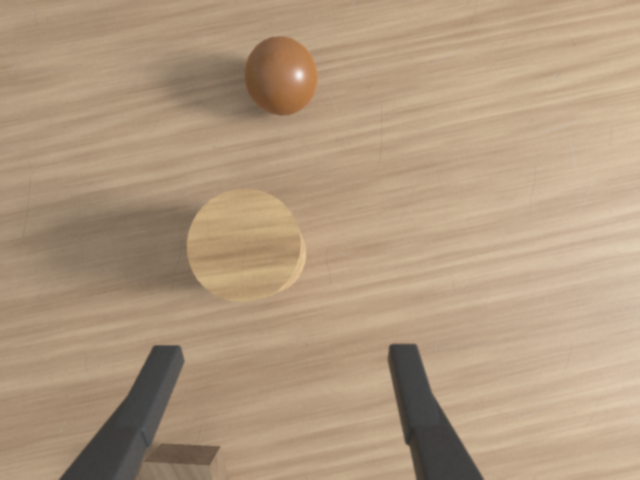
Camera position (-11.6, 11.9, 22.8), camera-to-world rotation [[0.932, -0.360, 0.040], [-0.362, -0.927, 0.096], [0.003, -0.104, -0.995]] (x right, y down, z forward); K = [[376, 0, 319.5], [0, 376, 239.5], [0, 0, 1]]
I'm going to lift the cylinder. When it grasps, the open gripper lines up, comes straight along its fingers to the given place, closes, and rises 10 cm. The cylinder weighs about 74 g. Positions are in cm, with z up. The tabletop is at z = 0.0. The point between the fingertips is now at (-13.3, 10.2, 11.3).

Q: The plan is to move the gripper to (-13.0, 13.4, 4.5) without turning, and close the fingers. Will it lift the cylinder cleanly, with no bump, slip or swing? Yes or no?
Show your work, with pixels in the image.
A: Open fingertips: (218, 260) and (343, 259)
Their height above the table: 4.5 cm
Way in: a finger hits the cylinder at (206, 288).
Answer: No

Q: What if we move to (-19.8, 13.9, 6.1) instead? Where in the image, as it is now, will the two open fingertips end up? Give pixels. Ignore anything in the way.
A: (57, 304) and (196, 303)

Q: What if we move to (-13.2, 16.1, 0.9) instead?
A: (215, 221) and (318, 221)

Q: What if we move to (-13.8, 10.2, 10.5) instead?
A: (177, 354) and (368, 352)
